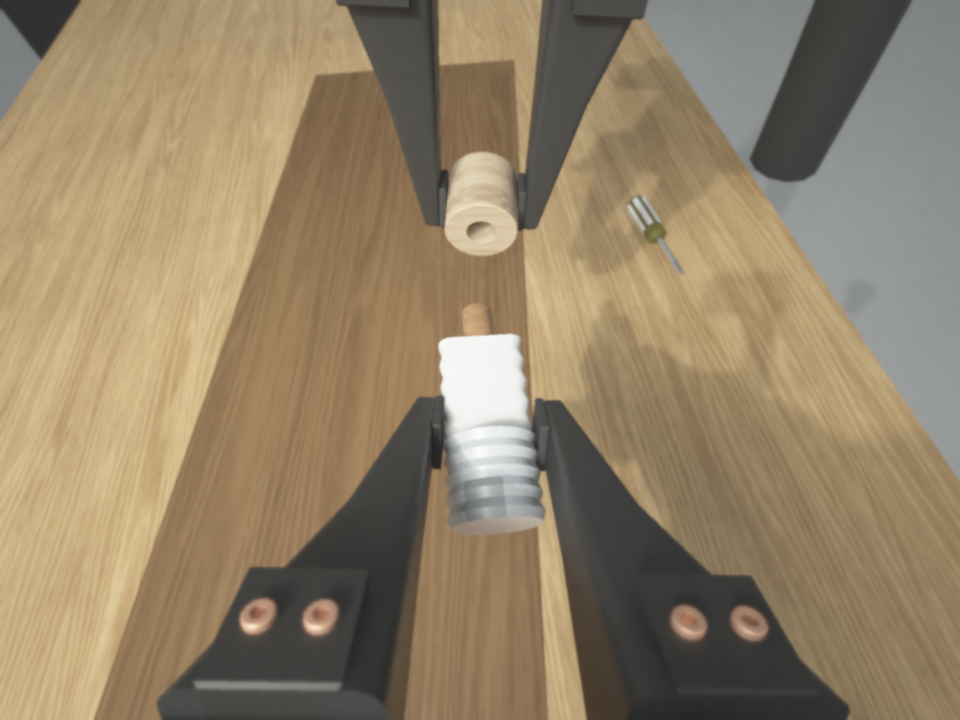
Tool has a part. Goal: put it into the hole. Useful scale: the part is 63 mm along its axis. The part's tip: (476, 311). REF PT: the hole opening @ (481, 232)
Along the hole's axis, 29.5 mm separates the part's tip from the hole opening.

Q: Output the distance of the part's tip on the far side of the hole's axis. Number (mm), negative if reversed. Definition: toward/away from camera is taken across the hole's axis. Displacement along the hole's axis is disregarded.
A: 2.3

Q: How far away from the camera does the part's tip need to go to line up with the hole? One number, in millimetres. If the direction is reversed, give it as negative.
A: -2.3

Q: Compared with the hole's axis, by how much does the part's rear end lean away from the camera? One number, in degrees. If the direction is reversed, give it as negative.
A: 1

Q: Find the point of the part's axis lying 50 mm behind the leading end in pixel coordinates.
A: (492, 474)

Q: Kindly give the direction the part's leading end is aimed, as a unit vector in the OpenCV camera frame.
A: [-0.08, -0.88, 0.47]

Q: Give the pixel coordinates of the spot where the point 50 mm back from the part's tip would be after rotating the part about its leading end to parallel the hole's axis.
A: (471, 474)

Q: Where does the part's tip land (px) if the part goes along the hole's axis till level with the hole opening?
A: (478, 237)

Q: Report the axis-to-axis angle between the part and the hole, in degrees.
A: 6°
